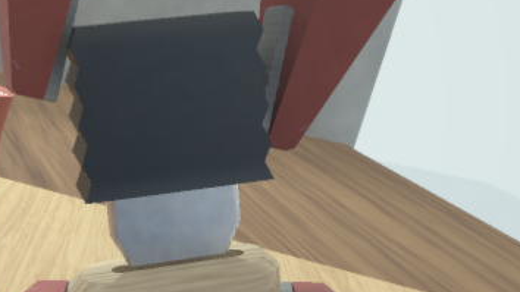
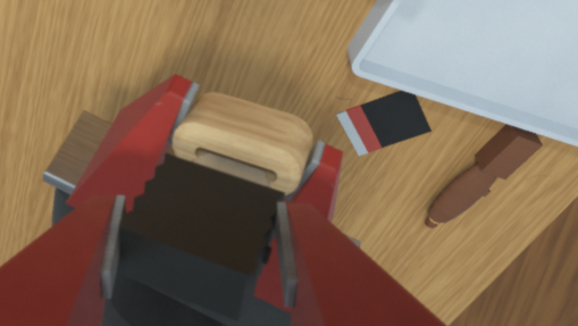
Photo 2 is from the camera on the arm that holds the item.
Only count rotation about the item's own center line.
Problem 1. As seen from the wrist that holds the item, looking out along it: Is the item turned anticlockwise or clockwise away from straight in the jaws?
Clockwise
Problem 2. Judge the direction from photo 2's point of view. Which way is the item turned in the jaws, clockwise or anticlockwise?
Clockwise
